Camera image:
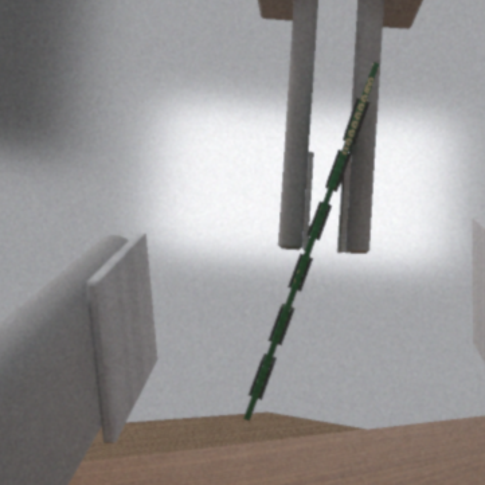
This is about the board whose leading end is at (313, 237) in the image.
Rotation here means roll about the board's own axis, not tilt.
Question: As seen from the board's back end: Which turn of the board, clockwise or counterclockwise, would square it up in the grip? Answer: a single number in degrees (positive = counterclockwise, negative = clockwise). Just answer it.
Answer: -16
